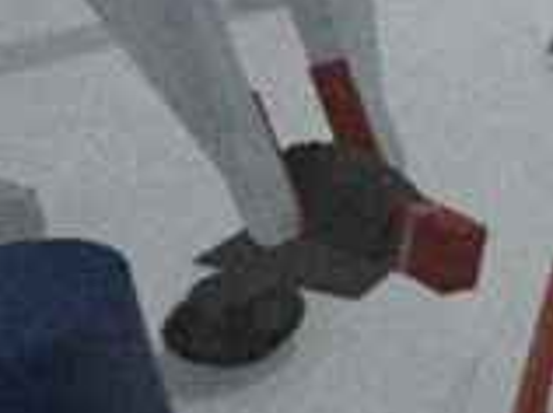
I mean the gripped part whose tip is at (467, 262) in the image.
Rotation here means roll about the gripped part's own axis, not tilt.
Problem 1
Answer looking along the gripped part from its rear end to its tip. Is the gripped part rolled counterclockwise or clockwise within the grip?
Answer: counterclockwise

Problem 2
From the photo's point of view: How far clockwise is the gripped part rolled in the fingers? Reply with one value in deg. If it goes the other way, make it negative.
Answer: 19
